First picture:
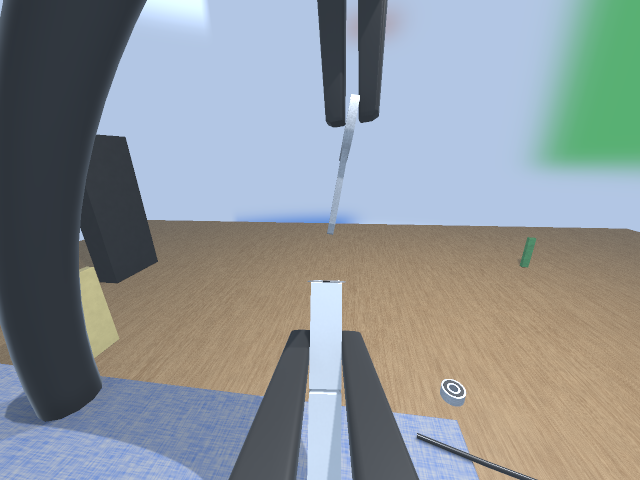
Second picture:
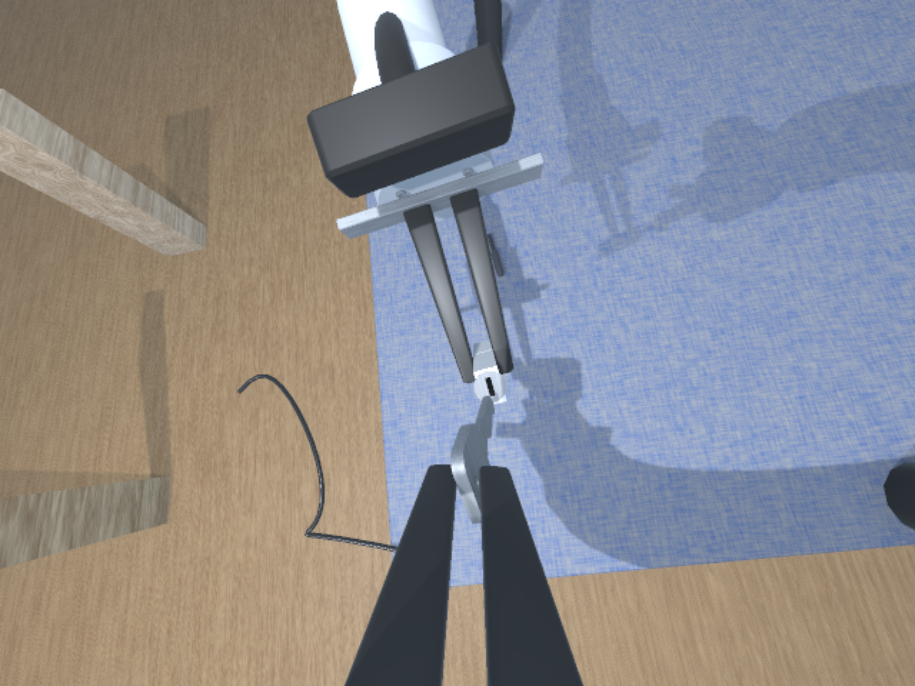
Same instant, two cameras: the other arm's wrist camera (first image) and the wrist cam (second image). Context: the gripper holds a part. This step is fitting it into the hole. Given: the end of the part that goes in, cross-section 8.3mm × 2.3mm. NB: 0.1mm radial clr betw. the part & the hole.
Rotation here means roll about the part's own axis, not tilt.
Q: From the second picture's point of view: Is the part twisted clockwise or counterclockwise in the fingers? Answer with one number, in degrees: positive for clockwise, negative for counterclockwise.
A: -20
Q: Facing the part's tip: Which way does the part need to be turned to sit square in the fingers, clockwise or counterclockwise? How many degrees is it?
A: counterclockwise, 20°
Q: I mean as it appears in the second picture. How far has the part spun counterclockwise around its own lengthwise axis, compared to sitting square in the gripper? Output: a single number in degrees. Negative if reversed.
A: +20
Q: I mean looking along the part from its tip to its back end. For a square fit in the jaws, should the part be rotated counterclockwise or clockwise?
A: counterclockwise
